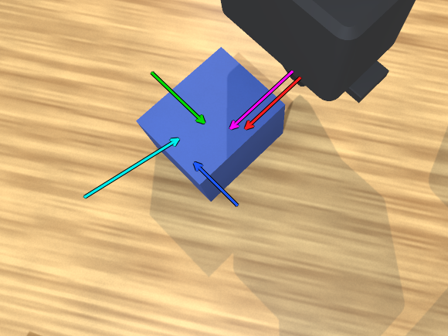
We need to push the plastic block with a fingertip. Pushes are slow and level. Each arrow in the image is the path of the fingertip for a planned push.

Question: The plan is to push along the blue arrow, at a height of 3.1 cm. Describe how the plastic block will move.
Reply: It slides, and turns clockwise by about 25° (seen from above).
